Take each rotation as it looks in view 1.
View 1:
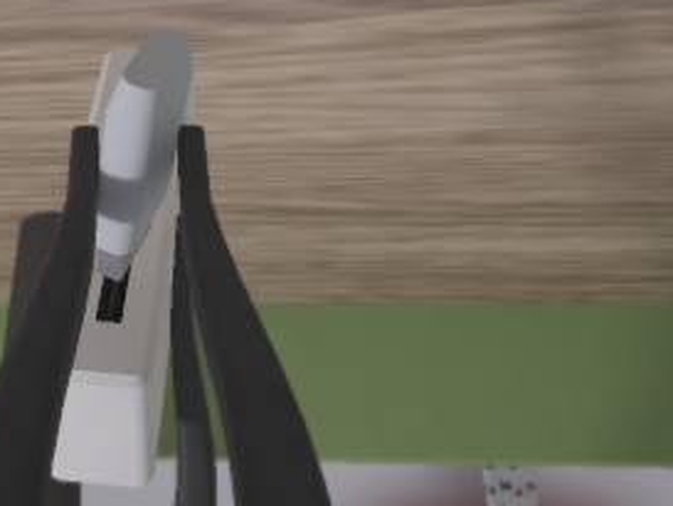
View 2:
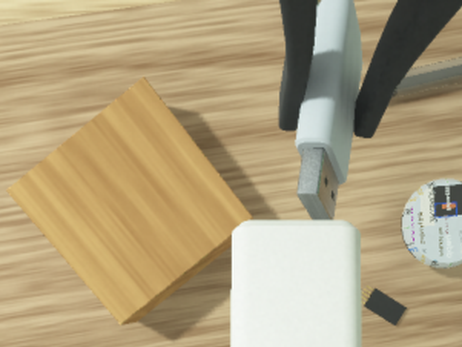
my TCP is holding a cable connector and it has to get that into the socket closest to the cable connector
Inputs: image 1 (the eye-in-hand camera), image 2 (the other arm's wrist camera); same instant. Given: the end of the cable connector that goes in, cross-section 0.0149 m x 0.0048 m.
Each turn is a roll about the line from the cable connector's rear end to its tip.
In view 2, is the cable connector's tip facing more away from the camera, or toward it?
Toward

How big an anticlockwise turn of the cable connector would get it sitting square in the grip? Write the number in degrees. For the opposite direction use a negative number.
24

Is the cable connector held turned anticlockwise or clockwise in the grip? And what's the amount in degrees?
Clockwise, 24°
